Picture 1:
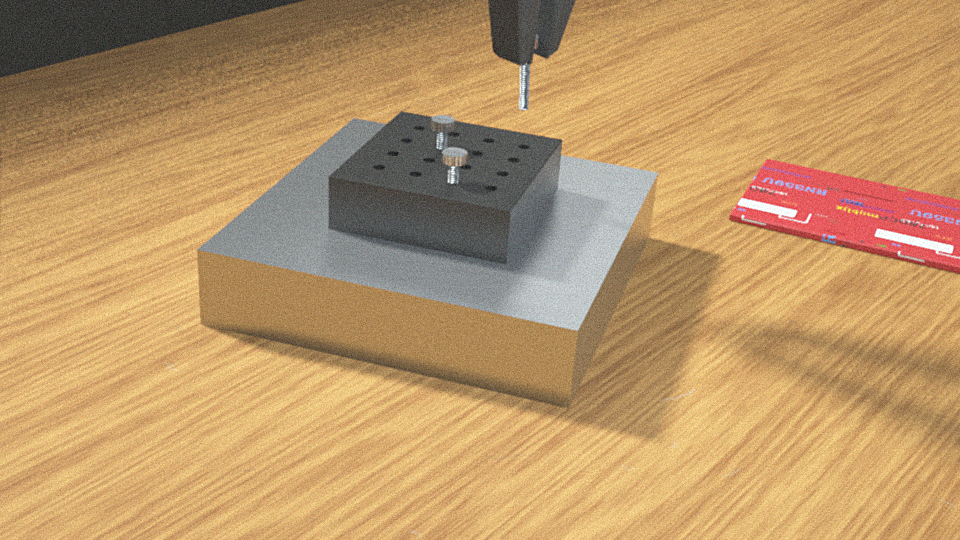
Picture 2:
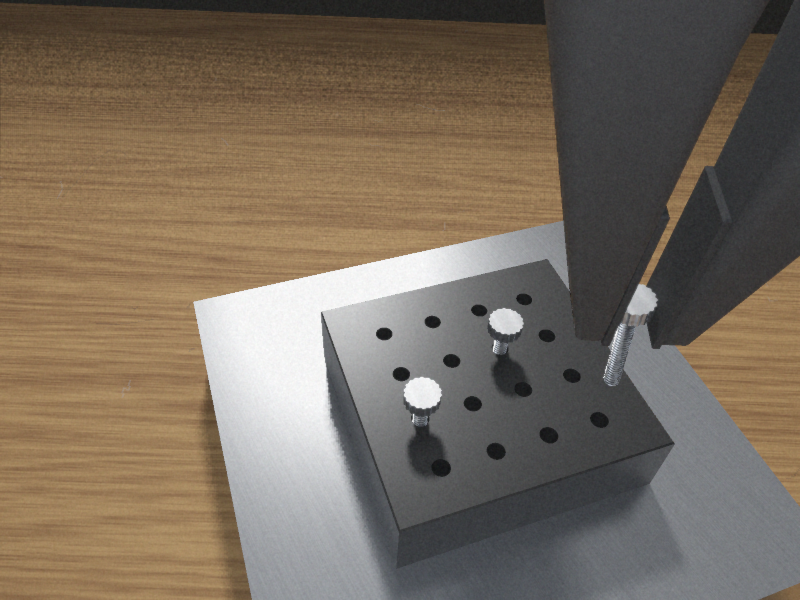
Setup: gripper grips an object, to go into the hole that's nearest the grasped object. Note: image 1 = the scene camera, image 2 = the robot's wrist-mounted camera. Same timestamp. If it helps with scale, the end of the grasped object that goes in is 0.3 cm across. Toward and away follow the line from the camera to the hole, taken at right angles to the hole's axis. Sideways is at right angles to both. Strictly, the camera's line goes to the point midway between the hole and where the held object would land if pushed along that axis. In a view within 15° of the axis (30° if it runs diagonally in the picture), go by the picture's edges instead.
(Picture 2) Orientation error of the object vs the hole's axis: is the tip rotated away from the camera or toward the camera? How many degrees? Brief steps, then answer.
Tip at (611, 380)
20 mm back along its center line: (630, 311)
If it were straight, that would be at (642, 309)
The difference has a component of 5.3 px toward the camera
At about 4.24 px/mm, that's 5.3 / 4.24 = 1.2 mm
Its back end leans asin(1.2 / 20) = 3° that way, so its tip points away from the camera
Final answer: Away, 3°

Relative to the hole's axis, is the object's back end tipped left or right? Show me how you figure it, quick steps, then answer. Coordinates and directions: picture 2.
Tip at (611, 380)
20 mm back along its center line: (630, 311)
If it were straight, that would be at (642, 309)
The difference has a component of 10.1 px left
At about 6.32 px/mm, that's 10.1 / 6.32 = 1.6 mm
Its back end leans asin(1.6 / 20) = 5° that way, so its tip points right
Final answer: Left

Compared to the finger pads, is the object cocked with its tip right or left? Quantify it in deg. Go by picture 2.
Right, 6°

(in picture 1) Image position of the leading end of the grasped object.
(523, 108)

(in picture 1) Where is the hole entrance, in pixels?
(524, 146)

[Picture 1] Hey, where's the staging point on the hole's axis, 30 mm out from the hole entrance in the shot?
(532, 53)

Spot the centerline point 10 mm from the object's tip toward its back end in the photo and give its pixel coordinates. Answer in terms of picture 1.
(524, 78)

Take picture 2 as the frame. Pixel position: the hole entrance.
(599, 419)

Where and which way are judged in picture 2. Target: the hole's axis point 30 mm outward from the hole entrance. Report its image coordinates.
(643, 323)

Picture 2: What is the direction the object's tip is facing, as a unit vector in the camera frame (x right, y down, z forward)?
[0.07, 0.66, 0.75]

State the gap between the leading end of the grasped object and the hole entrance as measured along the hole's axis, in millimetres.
12.4 mm

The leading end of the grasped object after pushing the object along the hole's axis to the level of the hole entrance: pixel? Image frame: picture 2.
(595, 416)

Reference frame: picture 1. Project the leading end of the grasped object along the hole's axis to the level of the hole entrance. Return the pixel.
(520, 146)

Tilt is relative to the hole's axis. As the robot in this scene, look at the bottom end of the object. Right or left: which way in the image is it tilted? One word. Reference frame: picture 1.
right

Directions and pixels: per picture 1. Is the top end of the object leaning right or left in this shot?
Left.
